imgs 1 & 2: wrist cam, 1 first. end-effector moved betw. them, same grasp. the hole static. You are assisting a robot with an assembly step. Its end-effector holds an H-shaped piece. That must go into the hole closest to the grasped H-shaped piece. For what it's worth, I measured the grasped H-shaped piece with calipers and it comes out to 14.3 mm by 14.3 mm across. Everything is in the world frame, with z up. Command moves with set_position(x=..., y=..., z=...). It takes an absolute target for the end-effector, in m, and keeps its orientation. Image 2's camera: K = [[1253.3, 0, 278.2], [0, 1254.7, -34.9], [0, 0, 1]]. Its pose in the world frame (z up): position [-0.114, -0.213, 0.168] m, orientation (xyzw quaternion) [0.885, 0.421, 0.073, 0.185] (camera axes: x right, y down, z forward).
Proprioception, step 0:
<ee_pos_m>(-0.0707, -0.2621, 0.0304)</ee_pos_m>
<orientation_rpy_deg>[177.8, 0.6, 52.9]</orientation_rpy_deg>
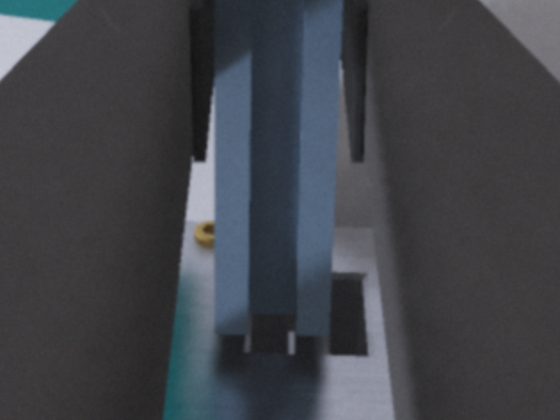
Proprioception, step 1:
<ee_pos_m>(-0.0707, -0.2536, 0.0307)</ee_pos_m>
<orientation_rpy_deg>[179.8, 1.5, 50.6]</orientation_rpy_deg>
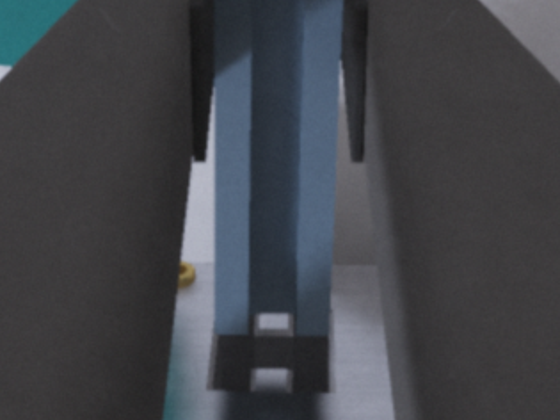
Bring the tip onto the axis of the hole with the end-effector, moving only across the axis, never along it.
set_position(x=-0.0707, y=-0.2536, z=0.0306)

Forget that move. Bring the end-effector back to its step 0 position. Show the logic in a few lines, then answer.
Now at (-0.0707, -0.2536, 0.0307)
Move by (0.0000, -0.0085, -0.0003)
x: -0.0707 + 0.0000 = -0.0707
y: -0.2536 - 0.0085 = -0.2621
z: 0.0307 - 0.0003 = 0.0304
So: set_position(x=-0.0707, y=-0.2621, z=0.0304)

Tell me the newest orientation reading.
[179.8, 1.5, 50.6]
